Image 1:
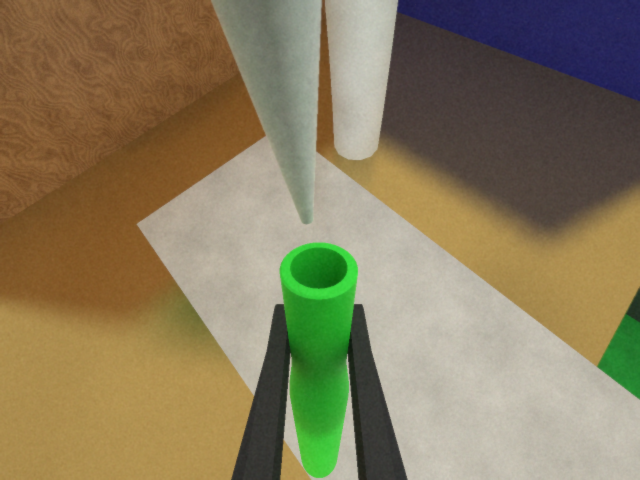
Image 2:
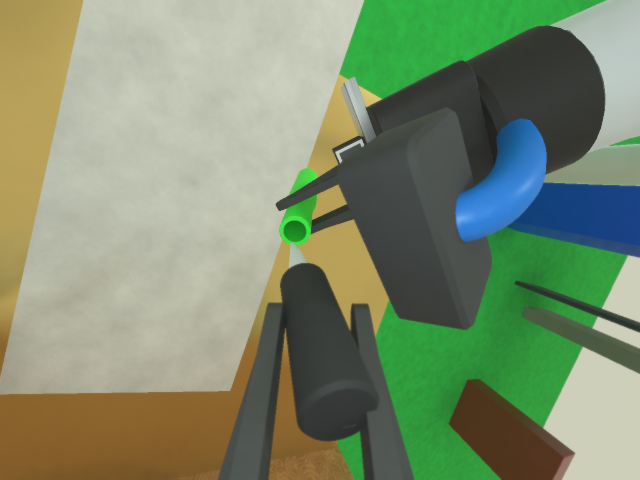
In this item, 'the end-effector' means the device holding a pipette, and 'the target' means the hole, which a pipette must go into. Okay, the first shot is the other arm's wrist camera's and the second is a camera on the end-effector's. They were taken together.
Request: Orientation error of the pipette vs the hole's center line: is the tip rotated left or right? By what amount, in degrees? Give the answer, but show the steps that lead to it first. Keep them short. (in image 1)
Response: Tip at x=307, y=219
20 mm back along its center line: x=287, y=110
If it were straight, that would be at x=302, y=99
The difference has a component of 14.1 px left
At about 7.62 px/mm, that's 14.1 / 7.62 = 1.9 mm
Its rear end leans asin(1.9 / 20) = 5° that way, so its tip points right
Answer: Right, 5 degrees

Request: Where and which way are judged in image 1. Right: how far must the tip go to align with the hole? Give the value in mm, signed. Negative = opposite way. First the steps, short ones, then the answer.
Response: Tip at x=307, y=219, hole at x=318, y=266
Gap along the axis ≈ 11.1 mm
Pushed straight in, it lands at x=308, y=262
Its miss has a component of 10.1 px left
Scale that way ≈ 4.78 px/mm
Offset = 10.1 / 4.78 = 2.1 mm
Answer: 2.1

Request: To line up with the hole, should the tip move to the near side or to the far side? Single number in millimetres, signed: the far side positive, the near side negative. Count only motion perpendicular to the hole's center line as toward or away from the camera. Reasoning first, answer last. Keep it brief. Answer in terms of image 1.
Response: Image 1: tip at x=307, y=219, hole at x=318, y=266
Image 2: tip at x=292, y=244, hole at x=294, y=231
Let g be the gap along the axis, d the offset away from image 1's camera, and s the offset to the right in image 1
s ≈ -2.1 mm
In image 1 it looks 8.6 mm out along the axis: 0.7 g + 0.71 d + 0.02 s = 8.6
In image 2 it looks 0.5 mm across the axis (right is positive): -0.75 d - 0.66 s = 0.5
Solving: g = 11.1 mm, d = 1.2 mm
Answer: -1.2

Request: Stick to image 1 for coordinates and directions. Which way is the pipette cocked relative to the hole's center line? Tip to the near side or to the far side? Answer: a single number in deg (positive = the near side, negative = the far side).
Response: -10

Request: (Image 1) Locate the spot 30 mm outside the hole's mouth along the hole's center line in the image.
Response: x=318, y=110

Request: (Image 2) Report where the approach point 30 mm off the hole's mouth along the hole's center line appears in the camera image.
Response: x=288, y=257

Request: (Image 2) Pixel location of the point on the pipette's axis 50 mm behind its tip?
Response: x=310, y=309

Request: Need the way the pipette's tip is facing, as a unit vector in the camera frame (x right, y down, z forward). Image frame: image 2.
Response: [-0.20, -0.38, 0.90]

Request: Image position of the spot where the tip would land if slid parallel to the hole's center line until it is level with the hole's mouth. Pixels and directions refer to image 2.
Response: x=294, y=235
